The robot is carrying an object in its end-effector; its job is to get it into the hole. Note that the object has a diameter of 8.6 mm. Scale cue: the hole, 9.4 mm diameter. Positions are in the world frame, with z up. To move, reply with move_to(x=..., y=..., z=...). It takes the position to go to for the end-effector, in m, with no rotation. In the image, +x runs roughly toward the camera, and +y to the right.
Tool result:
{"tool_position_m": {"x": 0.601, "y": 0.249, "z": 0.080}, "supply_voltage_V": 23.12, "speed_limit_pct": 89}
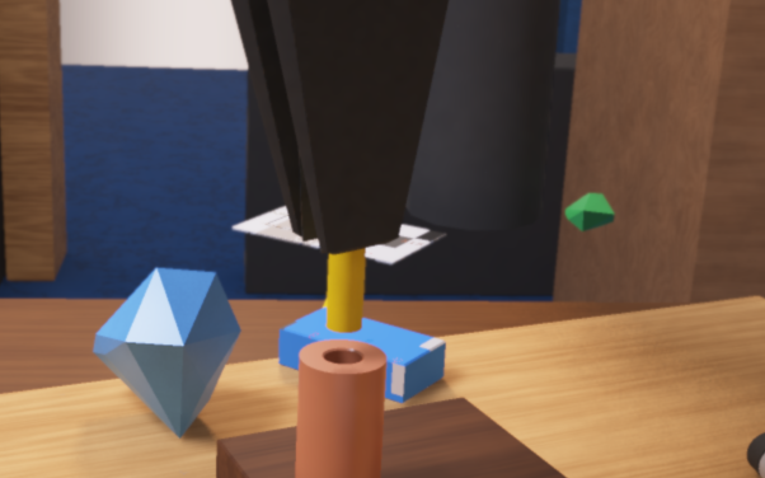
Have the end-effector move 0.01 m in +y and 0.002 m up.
move_to(x=0.601, y=0.259, z=0.082)
